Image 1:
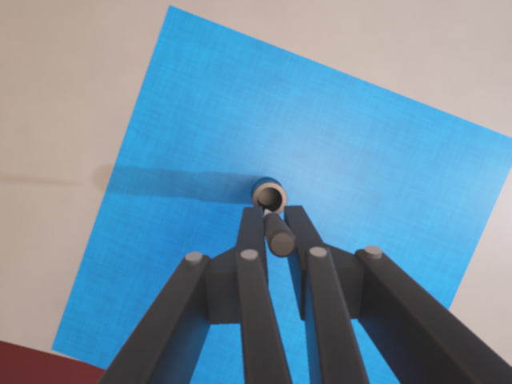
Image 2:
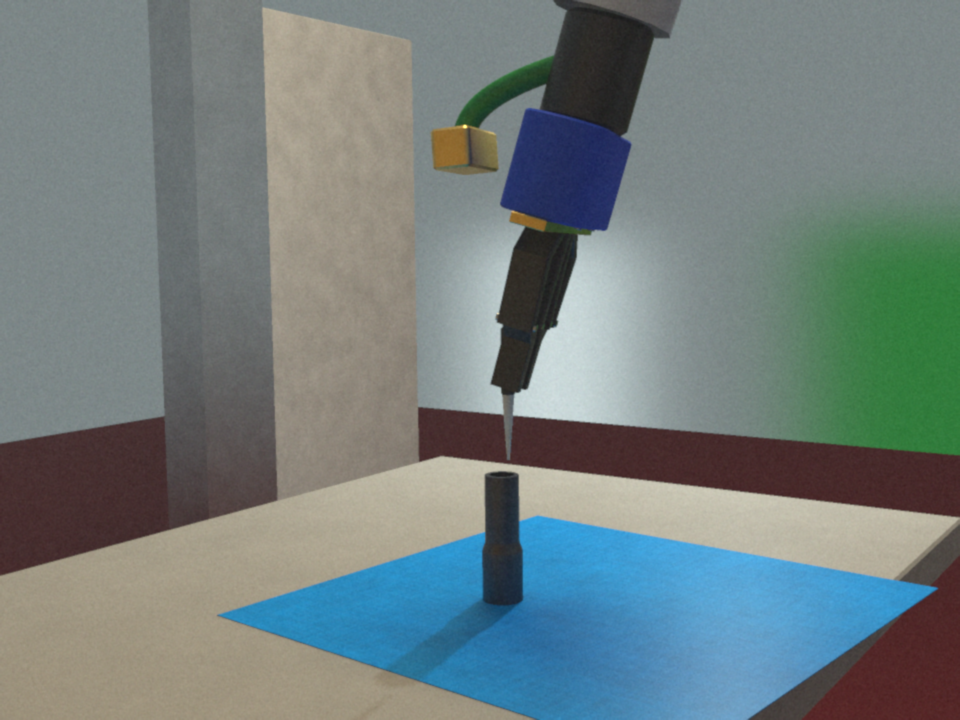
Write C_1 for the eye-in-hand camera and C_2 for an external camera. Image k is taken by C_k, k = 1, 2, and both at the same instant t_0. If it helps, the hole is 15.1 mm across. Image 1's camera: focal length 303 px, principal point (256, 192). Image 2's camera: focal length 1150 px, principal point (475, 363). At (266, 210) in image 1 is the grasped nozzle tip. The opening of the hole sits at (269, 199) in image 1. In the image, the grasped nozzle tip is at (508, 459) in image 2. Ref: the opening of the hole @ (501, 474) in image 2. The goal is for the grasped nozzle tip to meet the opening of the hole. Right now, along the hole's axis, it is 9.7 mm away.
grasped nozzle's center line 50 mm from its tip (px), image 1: (274, 226)
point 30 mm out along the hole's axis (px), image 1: (272, 205)
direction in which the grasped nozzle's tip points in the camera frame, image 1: [-0.03, -0.06, 1.00]
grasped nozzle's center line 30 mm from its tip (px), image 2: (508, 409)
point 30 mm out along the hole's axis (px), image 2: (501, 425)
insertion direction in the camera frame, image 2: [0.01, 0.99, 0.11]
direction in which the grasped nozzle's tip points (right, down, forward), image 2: [0.01, 1.00, 0.07]
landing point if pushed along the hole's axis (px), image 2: (508, 475)
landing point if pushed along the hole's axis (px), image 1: (265, 208)

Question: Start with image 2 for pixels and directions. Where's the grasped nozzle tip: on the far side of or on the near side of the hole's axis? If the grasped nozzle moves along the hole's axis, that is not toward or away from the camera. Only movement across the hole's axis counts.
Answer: near side

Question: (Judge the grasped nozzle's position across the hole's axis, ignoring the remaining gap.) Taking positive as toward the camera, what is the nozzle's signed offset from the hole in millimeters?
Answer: +3.8 mm

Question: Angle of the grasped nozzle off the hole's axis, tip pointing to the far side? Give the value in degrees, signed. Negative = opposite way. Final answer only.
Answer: -1.9

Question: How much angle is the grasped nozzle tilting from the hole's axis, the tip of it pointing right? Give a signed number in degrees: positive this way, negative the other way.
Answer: -0.4

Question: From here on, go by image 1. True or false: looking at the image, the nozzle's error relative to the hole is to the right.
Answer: False

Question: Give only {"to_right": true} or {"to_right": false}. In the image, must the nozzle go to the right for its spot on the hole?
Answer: {"to_right": true}
